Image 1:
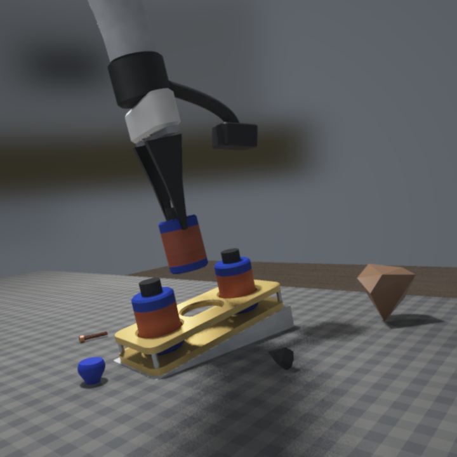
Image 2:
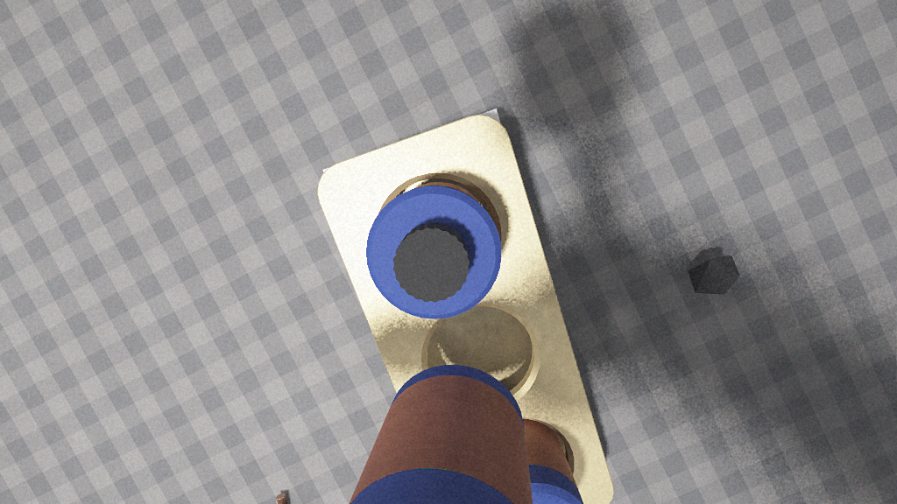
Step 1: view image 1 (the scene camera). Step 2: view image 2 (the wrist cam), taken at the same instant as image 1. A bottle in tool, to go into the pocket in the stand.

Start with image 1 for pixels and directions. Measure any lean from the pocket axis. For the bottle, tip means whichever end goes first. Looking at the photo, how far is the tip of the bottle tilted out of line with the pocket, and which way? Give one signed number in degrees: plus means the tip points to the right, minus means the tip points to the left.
2°

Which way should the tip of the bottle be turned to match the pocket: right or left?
Left

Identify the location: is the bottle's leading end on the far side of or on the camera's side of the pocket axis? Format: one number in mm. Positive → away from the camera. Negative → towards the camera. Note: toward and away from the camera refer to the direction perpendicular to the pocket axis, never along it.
9.3

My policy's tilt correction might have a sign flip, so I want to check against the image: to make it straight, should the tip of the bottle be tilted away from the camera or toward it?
The tip should be tilted away from the camera.

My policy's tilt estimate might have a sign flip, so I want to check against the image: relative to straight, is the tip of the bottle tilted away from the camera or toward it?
The tip is tilted toward the camera.

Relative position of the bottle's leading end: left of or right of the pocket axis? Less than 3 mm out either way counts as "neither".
left
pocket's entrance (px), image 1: (201, 307)
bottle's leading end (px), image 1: (189, 269)
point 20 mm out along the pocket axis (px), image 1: (197, 289)
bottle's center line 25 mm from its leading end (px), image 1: (183, 245)
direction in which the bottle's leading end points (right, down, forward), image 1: [0.24, 0.97, 0.07]
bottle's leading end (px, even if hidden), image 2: (456, 422)
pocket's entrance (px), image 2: (480, 359)
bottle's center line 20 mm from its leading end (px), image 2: (448, 470)
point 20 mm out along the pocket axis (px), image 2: (484, 385)
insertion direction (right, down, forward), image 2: [0.00, -0.21, 0.98]
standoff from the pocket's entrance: 39.9 mm
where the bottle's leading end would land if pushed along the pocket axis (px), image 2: (455, 361)
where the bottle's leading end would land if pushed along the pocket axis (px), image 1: (197, 305)

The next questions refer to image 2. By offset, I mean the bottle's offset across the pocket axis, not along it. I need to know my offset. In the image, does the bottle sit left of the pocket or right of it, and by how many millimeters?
Left of it, 10.0 mm

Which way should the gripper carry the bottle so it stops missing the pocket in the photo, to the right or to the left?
It should carry it to the right.
